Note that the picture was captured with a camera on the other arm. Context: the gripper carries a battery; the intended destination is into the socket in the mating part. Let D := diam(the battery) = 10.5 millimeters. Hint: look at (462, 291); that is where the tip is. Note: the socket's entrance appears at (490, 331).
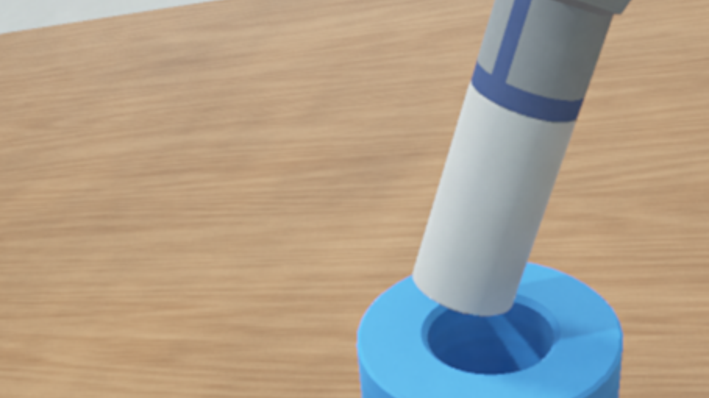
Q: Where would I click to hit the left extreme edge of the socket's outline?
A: (427, 331)

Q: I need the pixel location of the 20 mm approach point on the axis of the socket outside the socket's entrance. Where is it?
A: (490, 157)

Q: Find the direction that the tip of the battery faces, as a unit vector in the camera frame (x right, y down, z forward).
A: [-0.31, 0.82, 0.48]

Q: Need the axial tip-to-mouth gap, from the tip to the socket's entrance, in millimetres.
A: 4 mm

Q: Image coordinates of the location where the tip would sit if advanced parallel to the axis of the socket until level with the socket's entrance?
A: (462, 324)

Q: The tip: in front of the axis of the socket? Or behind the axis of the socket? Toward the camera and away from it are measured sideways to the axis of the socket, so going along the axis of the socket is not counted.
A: Behind

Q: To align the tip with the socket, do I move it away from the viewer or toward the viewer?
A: Toward

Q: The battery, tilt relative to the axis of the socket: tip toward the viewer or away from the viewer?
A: Toward

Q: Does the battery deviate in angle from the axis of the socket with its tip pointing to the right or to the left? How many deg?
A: Left, 17°

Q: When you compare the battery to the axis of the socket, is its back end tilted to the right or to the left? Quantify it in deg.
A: Right, 17°
